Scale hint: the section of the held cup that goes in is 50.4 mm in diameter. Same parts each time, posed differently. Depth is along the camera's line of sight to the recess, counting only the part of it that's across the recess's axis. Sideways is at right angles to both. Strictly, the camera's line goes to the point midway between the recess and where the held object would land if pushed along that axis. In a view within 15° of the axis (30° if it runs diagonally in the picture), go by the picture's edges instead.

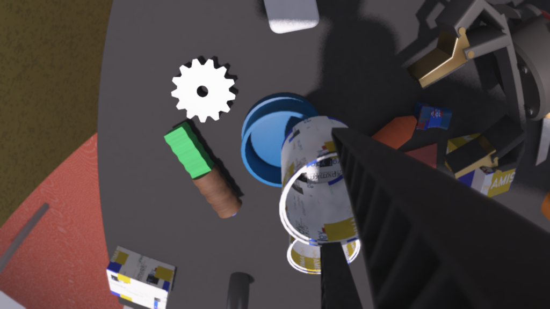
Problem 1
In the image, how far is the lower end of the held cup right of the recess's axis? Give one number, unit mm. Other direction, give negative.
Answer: 23
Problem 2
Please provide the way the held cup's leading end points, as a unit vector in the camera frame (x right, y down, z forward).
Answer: [-0.04, -0.48, 0.88]

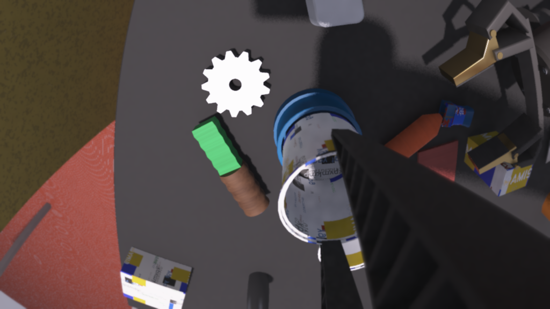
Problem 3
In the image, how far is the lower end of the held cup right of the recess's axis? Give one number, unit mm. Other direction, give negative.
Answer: 0
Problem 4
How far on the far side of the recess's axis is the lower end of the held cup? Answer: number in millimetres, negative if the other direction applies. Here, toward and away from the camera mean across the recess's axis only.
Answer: 0
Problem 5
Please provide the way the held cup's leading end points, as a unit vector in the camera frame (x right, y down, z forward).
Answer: [-0.01, -0.50, 0.86]

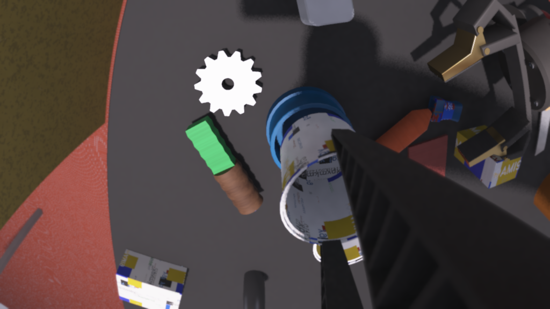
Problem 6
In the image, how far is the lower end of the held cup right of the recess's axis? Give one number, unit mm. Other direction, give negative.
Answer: 2
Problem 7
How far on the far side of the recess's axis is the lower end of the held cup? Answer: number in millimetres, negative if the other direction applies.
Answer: 1
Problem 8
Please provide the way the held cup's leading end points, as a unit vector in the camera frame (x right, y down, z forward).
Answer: [-0.05, -0.50, 0.86]

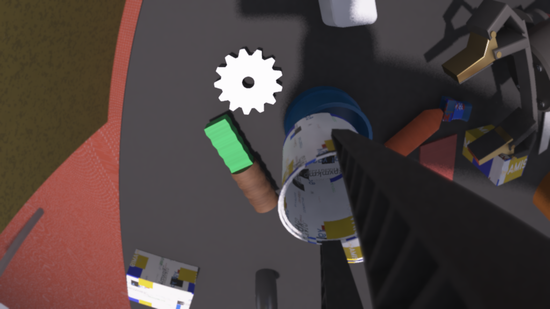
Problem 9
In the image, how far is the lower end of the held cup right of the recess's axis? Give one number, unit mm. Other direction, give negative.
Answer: -9
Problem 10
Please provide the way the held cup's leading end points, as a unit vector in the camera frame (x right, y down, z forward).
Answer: [-0.01, -0.50, 0.86]

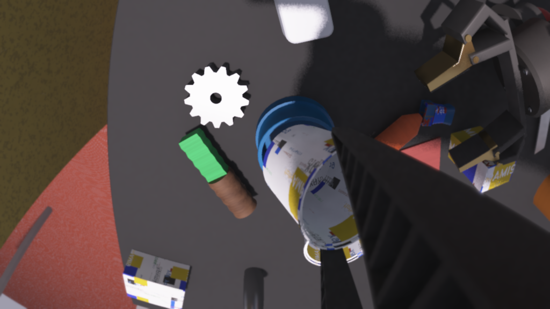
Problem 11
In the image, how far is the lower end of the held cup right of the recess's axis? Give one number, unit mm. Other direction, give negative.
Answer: -1
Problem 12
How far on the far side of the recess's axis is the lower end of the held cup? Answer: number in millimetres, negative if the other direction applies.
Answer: -2
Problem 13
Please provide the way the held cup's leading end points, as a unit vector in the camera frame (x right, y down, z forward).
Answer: [-0.39, -0.31, 0.87]

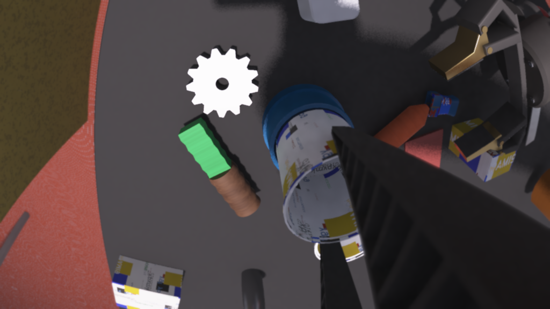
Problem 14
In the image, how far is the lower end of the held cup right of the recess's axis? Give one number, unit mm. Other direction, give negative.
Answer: 0
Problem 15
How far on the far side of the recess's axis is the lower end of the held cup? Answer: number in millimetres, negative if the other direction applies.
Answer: 0
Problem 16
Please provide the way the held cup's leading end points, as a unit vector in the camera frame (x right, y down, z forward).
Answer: [-0.12, -0.54, 0.83]

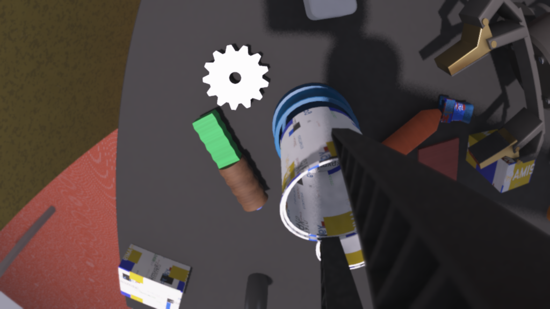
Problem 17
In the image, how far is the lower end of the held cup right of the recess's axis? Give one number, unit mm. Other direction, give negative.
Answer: 0
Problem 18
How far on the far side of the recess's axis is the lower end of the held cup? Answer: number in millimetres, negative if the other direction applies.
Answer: 0
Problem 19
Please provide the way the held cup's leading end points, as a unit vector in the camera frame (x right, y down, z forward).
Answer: [-0.05, -0.59, 0.81]

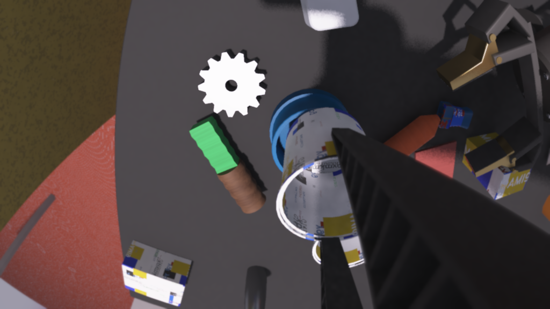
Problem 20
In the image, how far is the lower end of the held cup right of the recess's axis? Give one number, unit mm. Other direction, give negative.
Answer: 7
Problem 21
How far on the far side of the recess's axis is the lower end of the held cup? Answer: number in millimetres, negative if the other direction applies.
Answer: -4
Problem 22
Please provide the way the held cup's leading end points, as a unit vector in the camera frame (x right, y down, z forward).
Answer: [0.04, -0.58, 0.81]
